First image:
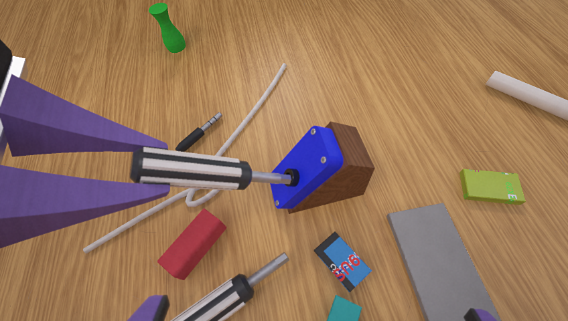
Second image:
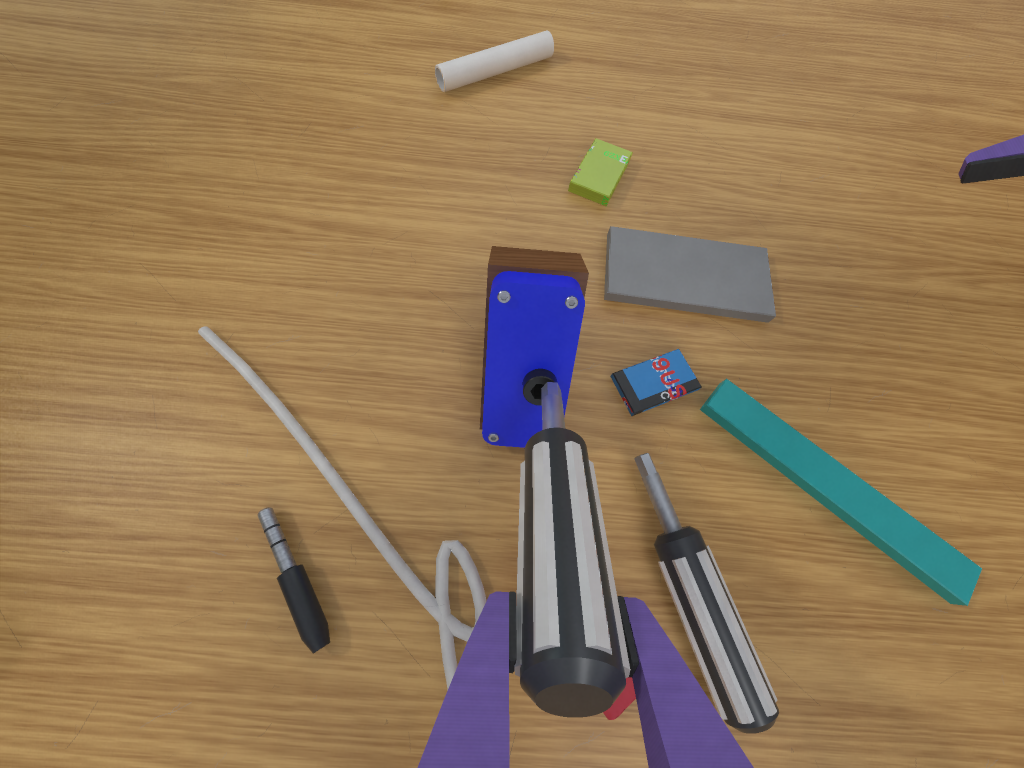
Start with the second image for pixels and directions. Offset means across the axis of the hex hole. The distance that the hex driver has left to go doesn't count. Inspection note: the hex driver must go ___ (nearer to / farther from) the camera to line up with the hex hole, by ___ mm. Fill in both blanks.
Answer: Farther from, 2.0 mm
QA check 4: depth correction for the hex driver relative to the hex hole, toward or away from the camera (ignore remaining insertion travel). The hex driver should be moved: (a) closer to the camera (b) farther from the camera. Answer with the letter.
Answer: b
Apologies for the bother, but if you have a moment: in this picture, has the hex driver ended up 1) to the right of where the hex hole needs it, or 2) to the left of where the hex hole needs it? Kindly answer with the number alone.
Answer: 1
